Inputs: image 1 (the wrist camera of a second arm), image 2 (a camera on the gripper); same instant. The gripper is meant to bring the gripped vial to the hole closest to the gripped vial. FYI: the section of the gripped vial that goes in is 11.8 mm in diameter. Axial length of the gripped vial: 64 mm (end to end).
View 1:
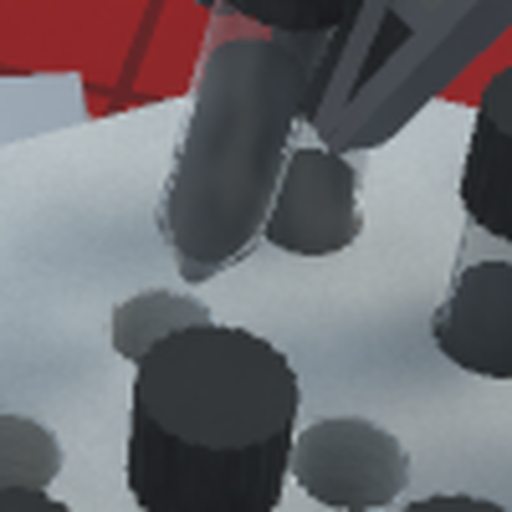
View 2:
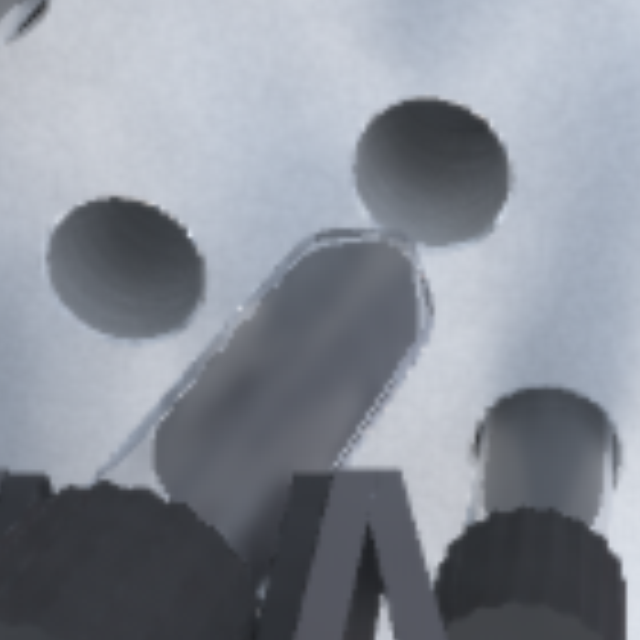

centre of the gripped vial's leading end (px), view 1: (193, 274)
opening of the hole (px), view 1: (163, 329)
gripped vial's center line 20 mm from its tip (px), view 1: (226, 168)
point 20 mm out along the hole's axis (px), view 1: (175, 209)
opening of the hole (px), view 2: (431, 175)
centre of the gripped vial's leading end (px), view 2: (397, 248)
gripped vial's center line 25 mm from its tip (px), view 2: (287, 393)
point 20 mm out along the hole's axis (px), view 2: (402, 273)
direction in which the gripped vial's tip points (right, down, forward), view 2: [0.13, -0.49, 0.86]
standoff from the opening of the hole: 10.1 mm
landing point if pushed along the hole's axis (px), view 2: (412, 200)
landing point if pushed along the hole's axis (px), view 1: (186, 333)
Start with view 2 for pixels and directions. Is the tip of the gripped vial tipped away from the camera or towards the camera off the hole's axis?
towards
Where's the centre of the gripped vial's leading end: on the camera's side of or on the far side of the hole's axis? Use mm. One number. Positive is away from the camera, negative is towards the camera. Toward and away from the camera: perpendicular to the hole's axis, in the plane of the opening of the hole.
+2.6
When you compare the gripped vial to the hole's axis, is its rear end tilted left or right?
left
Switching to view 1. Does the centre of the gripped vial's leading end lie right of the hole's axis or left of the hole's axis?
right
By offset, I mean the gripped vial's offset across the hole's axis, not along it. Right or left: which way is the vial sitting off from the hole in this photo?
right
